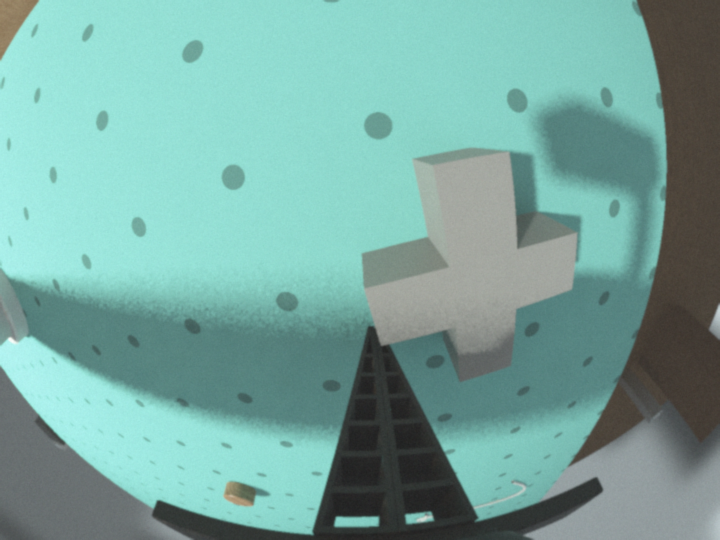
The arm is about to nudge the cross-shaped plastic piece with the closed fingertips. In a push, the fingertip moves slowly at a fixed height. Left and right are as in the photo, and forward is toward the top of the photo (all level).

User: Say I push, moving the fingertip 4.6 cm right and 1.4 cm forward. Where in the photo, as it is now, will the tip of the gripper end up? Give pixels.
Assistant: (473, 309)

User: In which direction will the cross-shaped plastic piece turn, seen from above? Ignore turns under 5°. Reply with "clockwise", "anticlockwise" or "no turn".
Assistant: anticlockwise
